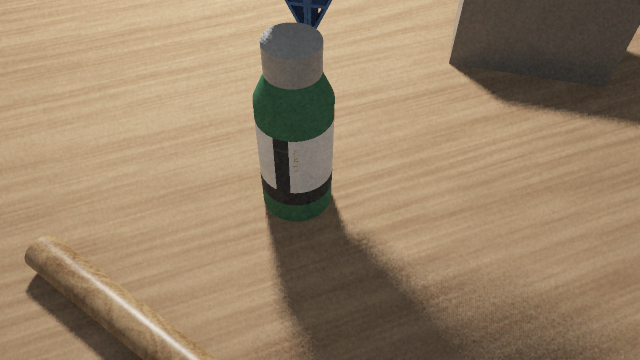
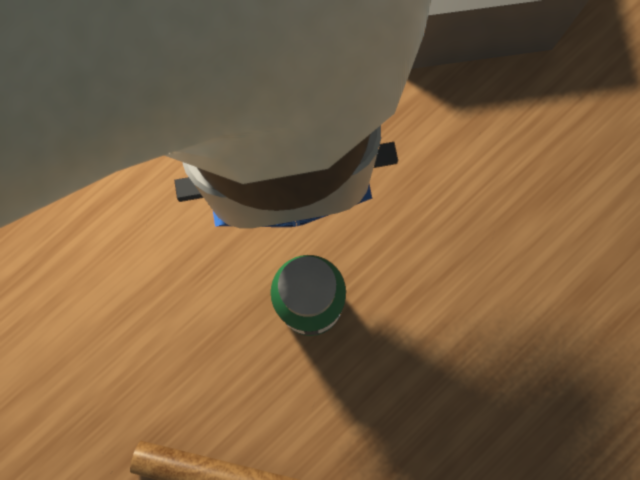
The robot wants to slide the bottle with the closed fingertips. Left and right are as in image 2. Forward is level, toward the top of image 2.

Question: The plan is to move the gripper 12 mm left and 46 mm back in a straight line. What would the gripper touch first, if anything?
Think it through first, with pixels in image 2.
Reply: Path of the gripper's tip: [293, 210] to [269, 299]
Height above the table: 90 mm to 90 mm
After 19 mm, a finger hits the bottle at [301, 257].
Answer: The bottle
